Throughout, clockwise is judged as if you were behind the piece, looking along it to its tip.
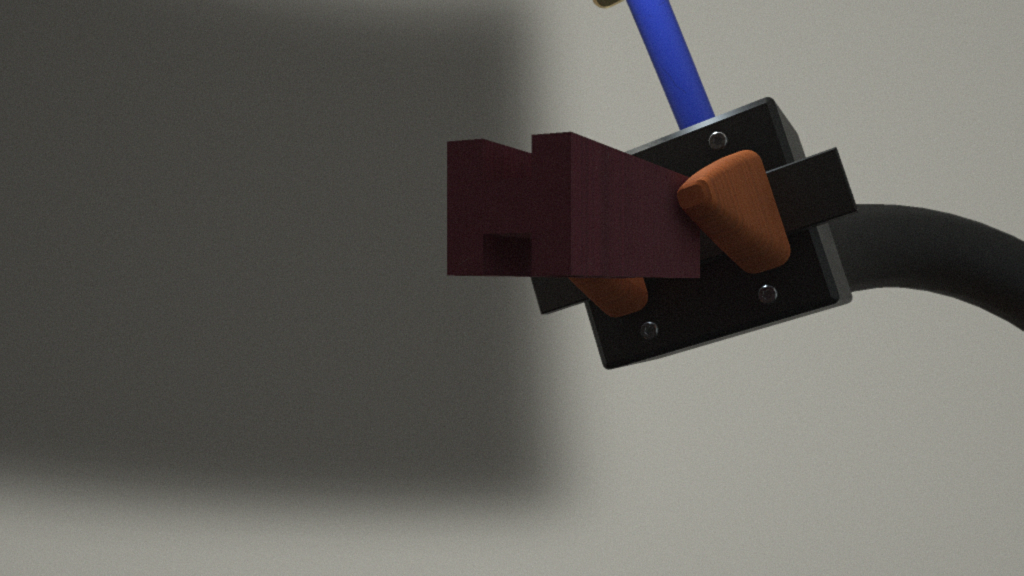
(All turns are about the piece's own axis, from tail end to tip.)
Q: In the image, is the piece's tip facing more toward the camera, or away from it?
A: Toward
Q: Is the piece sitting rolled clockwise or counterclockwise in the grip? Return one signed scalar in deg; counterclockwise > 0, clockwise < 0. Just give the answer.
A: 18
